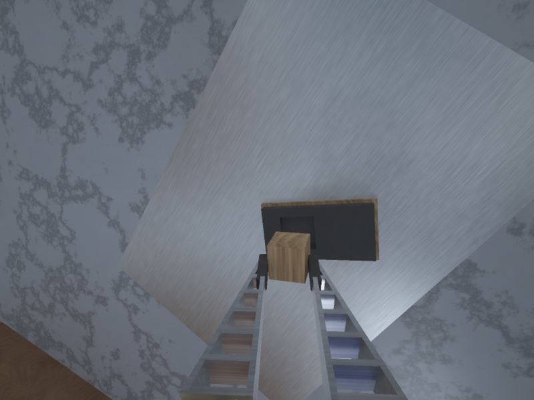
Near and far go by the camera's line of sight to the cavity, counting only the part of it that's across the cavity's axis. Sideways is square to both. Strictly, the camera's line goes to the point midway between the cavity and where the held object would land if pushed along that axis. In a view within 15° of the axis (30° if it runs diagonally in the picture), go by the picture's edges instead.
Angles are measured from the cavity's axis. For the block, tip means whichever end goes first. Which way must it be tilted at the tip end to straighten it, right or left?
right

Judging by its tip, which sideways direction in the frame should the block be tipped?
Right

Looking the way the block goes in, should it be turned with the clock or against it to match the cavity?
Against it

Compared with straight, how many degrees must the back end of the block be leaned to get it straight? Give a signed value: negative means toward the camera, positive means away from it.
-4°

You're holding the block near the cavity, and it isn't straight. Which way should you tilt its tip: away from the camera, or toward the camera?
away

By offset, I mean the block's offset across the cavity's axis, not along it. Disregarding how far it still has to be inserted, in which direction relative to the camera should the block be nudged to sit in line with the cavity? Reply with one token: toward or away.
away

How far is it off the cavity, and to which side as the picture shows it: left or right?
2.6 mm to the right

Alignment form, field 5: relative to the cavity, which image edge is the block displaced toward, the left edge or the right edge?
Right edge

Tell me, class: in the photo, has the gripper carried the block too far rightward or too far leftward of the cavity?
It has carried it too far rightward.
